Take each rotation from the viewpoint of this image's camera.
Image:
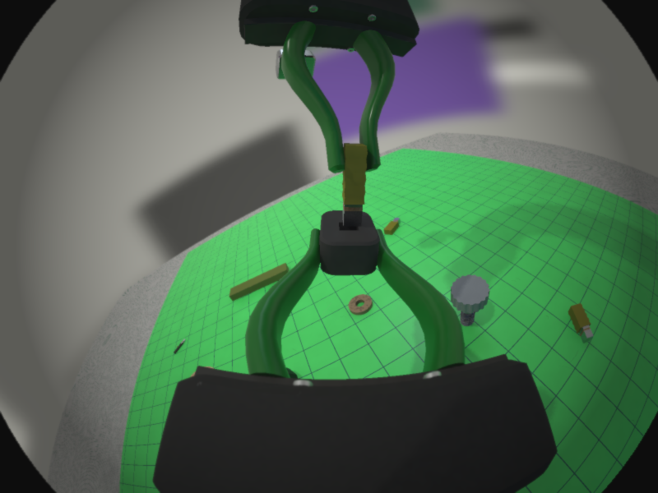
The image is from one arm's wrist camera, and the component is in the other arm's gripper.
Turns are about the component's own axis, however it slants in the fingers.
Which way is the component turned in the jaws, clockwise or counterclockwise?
clockwise
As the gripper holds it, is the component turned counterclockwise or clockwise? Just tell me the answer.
clockwise
